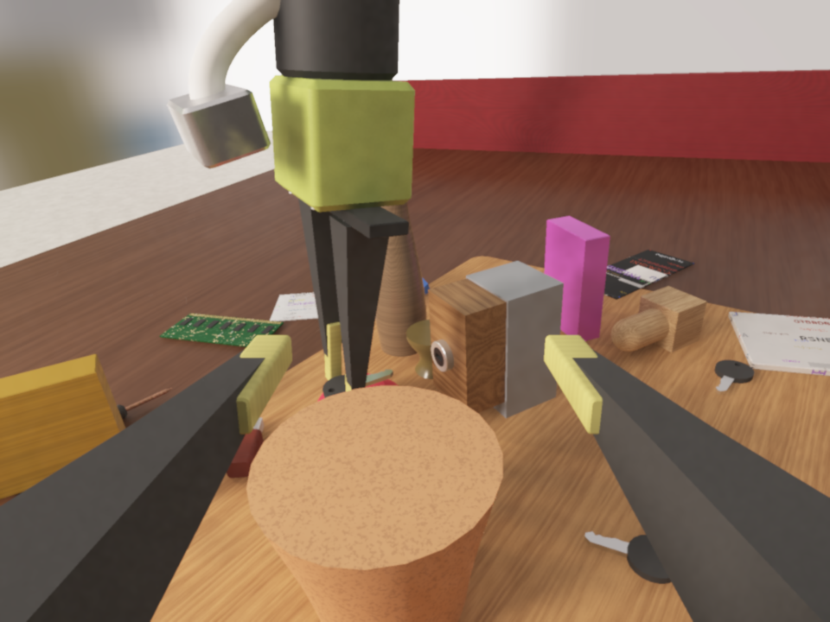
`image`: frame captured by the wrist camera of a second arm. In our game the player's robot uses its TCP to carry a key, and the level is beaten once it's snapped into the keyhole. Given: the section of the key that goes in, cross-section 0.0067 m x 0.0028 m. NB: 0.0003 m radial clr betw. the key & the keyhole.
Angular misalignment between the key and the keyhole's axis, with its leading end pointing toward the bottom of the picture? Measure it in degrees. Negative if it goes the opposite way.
0.0
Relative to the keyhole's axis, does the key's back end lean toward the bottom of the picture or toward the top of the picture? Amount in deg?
0.0°
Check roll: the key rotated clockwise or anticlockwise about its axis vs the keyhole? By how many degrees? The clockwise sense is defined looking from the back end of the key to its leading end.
Can't tell exactly from this view: somewhere between 29.0° clockwise and 12.0° anticlockwise. A closer look or another angle would help.
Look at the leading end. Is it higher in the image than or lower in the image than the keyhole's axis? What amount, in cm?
higher, 0.07 cm
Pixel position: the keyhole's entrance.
(438, 357)
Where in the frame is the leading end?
(392, 371)
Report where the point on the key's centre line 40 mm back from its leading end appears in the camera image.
(329, 393)
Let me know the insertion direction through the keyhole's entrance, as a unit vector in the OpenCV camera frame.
[0.88, -0.27, 0.40]
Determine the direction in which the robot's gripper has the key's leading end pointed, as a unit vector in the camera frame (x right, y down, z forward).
[0.88, -0.27, 0.40]
